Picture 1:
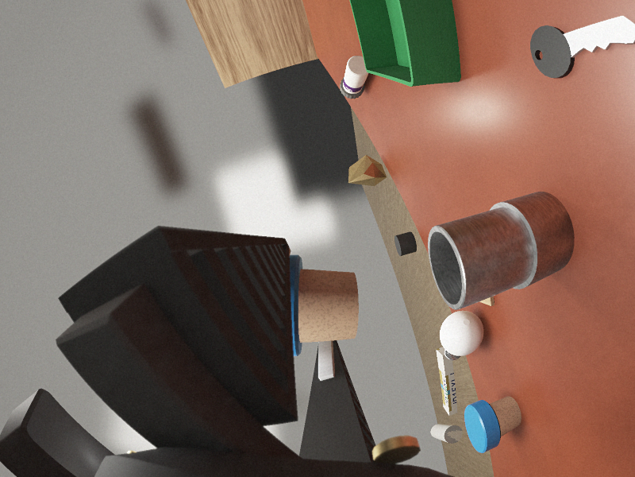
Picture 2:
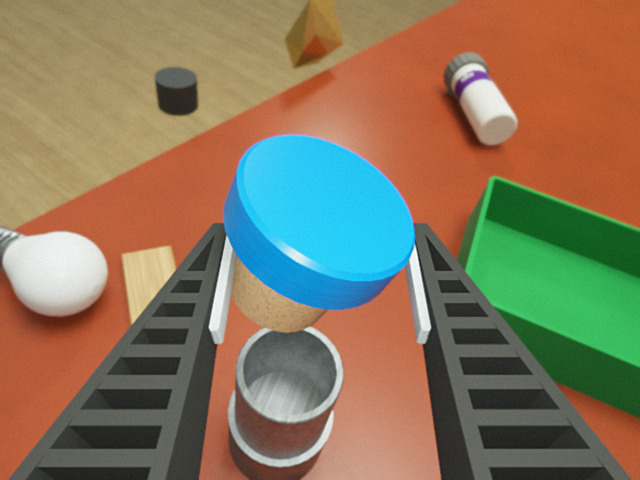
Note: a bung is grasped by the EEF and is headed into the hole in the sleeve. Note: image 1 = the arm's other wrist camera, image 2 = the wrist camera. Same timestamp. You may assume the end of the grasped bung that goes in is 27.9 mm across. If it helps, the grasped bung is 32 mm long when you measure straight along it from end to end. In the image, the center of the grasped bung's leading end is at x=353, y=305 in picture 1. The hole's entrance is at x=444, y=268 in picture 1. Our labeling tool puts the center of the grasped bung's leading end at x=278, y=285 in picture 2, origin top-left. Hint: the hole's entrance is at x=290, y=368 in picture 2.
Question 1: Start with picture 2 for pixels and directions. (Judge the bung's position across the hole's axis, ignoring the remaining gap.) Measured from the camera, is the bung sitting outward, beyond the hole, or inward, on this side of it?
Outward
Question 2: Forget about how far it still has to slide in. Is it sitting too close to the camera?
No
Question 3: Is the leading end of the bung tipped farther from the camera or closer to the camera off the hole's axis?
closer
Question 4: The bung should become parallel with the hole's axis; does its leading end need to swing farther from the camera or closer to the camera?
farther
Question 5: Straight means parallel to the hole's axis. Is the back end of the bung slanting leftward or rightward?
It slants rightward.
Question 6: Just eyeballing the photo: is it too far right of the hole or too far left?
It's too far left.
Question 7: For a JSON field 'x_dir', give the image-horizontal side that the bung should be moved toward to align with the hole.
right
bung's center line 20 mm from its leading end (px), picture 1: x=301, y=305
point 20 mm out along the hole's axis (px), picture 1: x=395, y=283
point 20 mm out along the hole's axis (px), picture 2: x=297, y=333
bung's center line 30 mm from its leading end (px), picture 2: x=329, y=203
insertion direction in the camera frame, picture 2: [-0.15, 0.67, 0.73]
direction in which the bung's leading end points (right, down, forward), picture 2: [-0.40, 0.62, 0.67]
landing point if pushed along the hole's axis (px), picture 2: x=269, y=357
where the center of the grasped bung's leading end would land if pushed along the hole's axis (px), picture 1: x=442, y=280
